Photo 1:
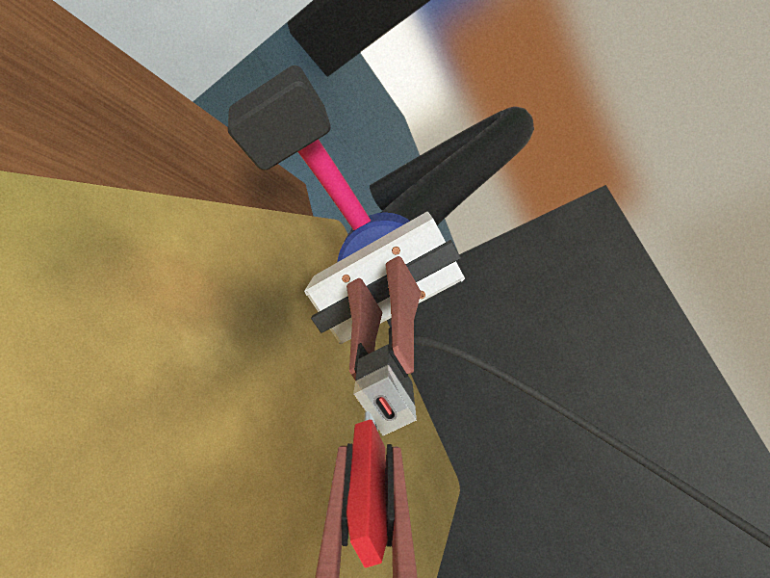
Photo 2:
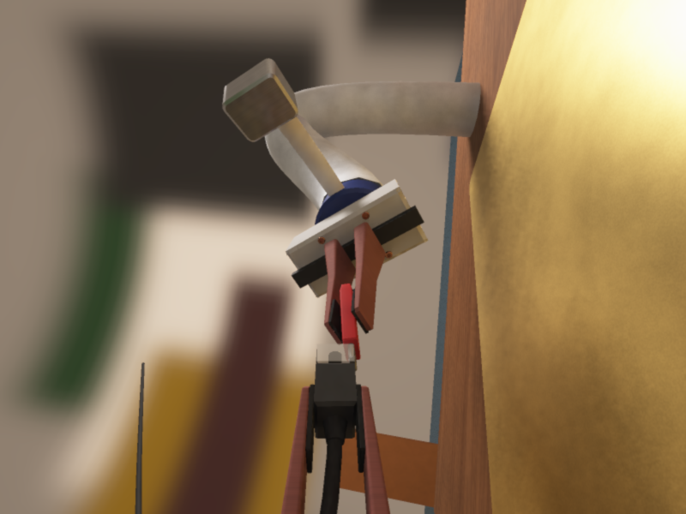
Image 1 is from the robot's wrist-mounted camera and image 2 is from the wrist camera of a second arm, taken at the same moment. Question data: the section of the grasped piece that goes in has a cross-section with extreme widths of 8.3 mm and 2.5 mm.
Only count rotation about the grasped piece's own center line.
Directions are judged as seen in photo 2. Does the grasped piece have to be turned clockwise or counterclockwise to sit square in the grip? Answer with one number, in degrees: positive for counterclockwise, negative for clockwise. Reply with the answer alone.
23

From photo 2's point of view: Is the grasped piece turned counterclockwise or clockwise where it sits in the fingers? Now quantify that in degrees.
clockwise, 23°

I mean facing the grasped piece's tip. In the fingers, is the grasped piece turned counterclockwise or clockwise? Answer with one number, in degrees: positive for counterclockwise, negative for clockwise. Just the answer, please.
-23
